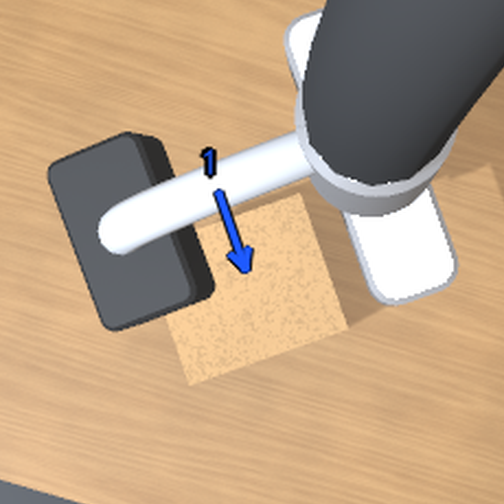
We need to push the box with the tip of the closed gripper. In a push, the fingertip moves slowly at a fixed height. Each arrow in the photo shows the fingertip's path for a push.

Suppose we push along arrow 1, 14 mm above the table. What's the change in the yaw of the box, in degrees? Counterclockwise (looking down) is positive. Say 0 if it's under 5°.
0
